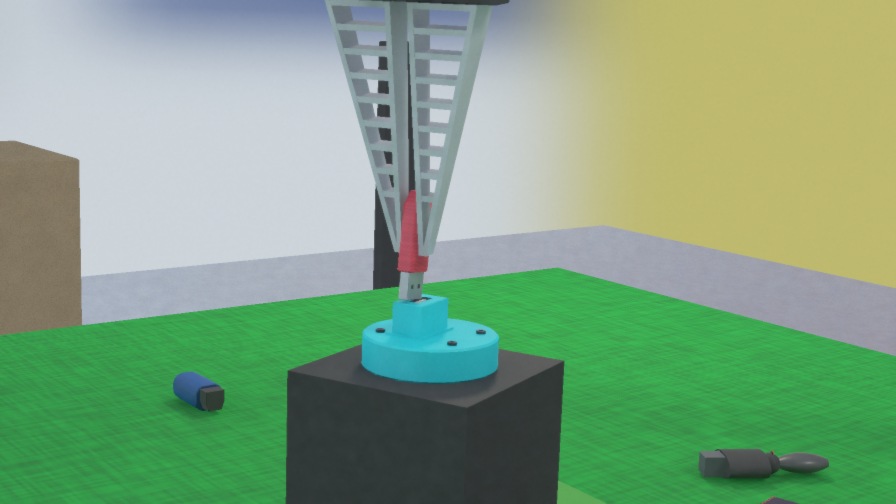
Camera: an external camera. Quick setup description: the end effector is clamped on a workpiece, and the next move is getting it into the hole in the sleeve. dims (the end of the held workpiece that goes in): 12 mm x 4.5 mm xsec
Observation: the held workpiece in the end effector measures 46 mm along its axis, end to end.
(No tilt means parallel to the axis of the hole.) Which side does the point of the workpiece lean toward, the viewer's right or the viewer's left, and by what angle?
The viewer's left, 4°
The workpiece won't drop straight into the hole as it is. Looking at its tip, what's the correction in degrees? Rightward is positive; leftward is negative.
+4°
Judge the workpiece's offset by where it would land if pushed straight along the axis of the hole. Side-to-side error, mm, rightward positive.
-4.7 mm
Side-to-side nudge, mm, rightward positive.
4.7 mm
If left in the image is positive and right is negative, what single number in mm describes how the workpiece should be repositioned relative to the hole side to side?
-4.7 mm
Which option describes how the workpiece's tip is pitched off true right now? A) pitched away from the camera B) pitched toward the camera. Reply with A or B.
B
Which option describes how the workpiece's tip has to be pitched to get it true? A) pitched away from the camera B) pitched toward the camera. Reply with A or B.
A
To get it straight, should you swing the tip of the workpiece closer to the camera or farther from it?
farther
